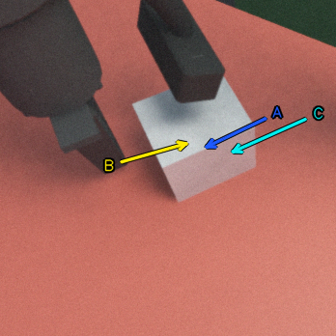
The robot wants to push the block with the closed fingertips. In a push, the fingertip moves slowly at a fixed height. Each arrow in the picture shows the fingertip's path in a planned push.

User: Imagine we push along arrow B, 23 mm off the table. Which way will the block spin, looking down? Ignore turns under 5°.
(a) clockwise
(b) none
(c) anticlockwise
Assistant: b

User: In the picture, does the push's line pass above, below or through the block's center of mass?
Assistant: Through it

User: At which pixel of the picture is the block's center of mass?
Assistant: (198, 137)

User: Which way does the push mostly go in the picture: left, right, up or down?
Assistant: right

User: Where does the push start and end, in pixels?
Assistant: From (121, 161) to (186, 143)
